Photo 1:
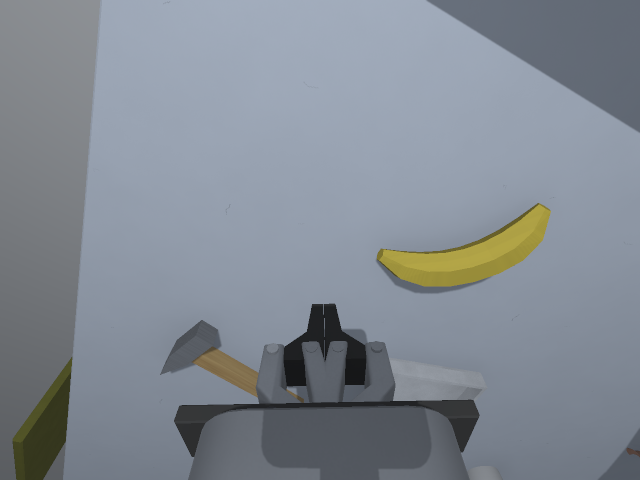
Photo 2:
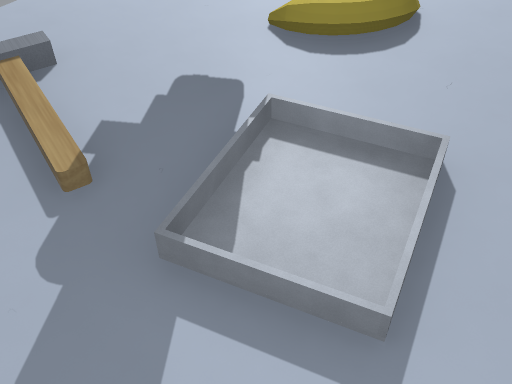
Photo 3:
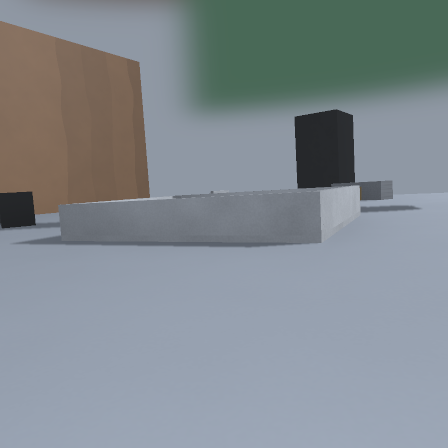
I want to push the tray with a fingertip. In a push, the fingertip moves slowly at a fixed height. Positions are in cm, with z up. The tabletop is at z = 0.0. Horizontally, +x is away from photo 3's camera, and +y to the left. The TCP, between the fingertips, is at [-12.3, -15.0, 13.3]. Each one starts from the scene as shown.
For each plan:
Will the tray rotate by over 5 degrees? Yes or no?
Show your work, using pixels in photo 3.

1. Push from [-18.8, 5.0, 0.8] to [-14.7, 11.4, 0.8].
Center of mass: [224, 217]
Path: [410, 204] to [288, 207]
Looking along the push, its line passes 4.9 cm right of the center of mass.
Pushing on the right turns it counterclockwise.
Answer: Yes

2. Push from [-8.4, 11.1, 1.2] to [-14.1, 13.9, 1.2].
Center of mass: [224, 217]
Path: [279, 199] to [251, 203]
Looking along the push, its line passes 0.1 cm left of the center of mass.
That leaves almost no lever to turn it.
Answer: No

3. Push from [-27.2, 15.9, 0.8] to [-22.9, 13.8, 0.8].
Center of mass: [224, 217]
Path: [222, 232] to [267, 219]
Looking along the push, its line passes 4.1 cm right of the center of mass.
Pushing on the right turns it counterclockwise.
Answer: Yes

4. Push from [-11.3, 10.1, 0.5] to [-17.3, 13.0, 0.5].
Center of mass: [224, 217]
Path: [298, 207] to [269, 215]
Looking along the push, its line passes 2.3 cm left of the center of mass.
Pushing on the left turns it clockwise.
Answer: Yes

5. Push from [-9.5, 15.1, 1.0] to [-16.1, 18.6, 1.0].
Center of mass: [224, 217]
Path: [233, 204] to [181, 212]
Looking along the push, its line passes 3.2 cm right of the center of mass.
Pushing on the right turns it counterclockwise.
Answer: Yes
